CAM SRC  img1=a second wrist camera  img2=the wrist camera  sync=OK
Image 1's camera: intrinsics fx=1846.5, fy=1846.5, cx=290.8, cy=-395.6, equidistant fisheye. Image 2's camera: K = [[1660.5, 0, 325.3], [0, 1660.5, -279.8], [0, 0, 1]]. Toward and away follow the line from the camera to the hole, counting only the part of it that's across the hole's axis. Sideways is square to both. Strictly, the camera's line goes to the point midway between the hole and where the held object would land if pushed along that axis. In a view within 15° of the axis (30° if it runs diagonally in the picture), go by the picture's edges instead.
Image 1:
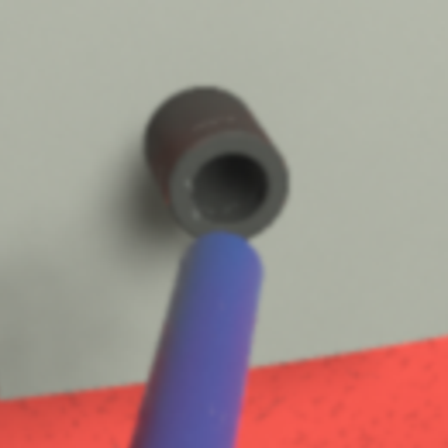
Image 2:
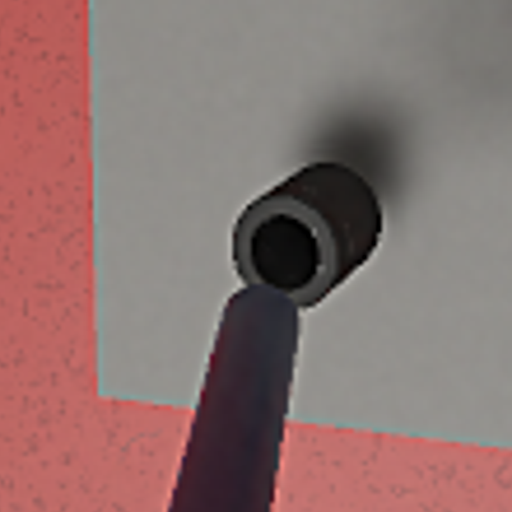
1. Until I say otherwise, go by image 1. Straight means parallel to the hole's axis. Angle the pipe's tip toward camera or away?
toward
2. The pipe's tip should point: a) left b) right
a
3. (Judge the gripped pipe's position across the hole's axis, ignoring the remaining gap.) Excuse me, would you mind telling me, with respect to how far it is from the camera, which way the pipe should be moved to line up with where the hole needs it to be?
Farther from the camera
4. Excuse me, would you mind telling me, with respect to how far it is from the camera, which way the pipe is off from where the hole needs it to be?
Too near the camera
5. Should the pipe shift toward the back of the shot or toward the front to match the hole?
Toward the back
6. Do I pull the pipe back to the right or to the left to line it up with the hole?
right
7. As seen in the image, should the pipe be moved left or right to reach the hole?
Right
